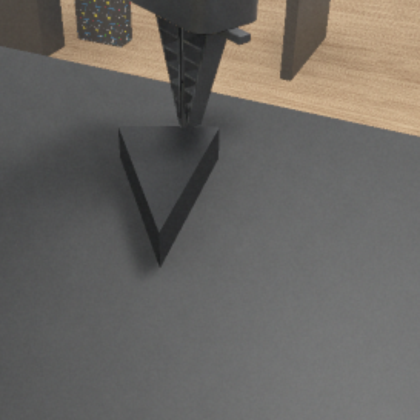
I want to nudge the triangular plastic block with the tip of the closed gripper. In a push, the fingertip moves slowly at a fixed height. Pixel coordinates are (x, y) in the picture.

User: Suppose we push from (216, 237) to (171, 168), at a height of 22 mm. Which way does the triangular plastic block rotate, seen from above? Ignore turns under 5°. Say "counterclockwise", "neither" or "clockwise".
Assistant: clockwise
